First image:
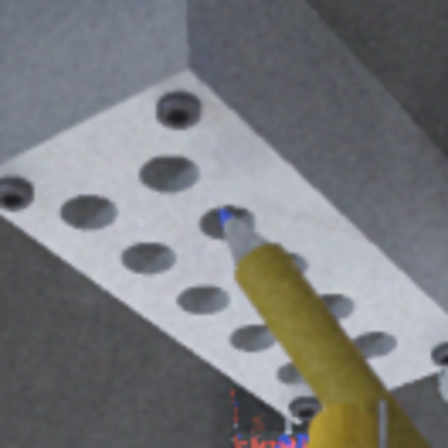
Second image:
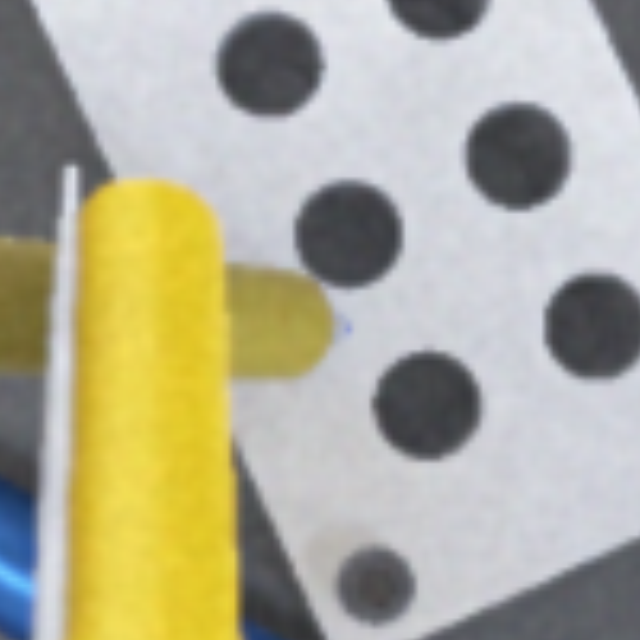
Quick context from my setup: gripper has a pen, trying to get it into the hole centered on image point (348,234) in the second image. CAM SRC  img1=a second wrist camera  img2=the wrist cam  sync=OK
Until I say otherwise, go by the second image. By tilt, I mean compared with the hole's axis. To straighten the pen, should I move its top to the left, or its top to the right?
Top to the right
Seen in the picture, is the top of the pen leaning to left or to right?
left
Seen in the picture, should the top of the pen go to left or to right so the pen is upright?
right
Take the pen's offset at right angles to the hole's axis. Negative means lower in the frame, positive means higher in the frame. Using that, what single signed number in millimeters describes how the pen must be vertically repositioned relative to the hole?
+8 mm
